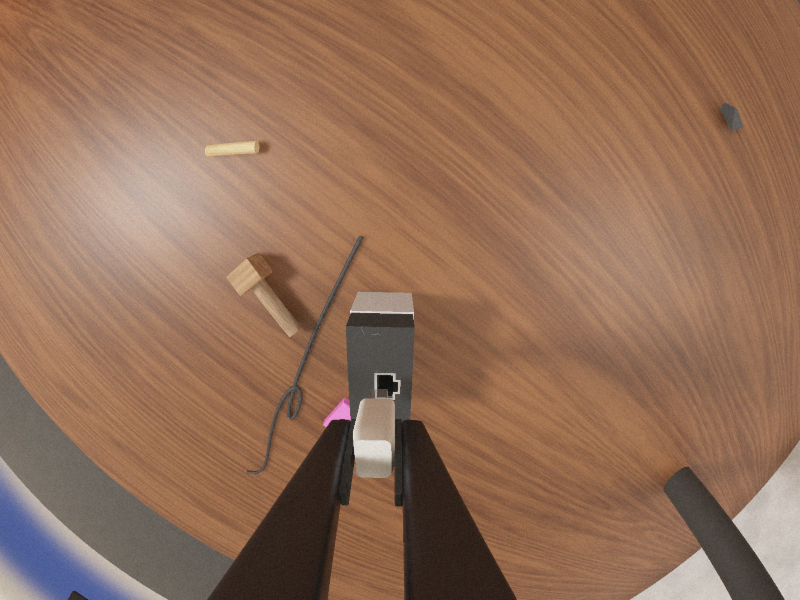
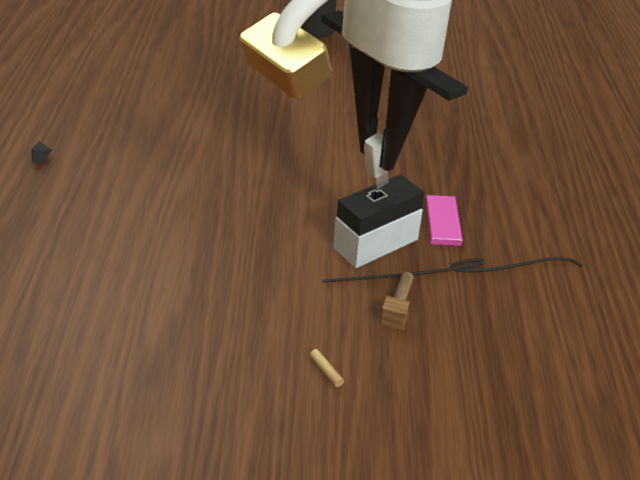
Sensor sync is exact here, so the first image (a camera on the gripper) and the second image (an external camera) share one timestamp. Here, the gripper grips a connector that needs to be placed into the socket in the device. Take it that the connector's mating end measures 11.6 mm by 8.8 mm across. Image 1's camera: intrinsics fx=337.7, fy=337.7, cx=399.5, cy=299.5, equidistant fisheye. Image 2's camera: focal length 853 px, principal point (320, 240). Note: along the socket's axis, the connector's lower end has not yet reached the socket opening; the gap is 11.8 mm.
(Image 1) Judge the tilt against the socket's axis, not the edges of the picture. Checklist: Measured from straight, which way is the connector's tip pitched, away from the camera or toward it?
The tip is pitched 11.5° away from the camera.
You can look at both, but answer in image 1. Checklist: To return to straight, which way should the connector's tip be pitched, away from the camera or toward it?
The tip should be pitched 11.5° toward the camera.
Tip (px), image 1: (379, 401)
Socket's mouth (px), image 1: (384, 386)
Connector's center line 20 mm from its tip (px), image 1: (377, 423)
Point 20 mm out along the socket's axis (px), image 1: (383, 413)
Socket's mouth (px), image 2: (377, 195)
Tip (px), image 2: (380, 184)
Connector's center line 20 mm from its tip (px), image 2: (378, 164)
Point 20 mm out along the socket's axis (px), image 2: (379, 174)
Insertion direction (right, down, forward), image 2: [-0.05, 0.76, 0.65]
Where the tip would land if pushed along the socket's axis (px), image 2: (378, 196)
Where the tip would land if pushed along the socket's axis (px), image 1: (380, 386)
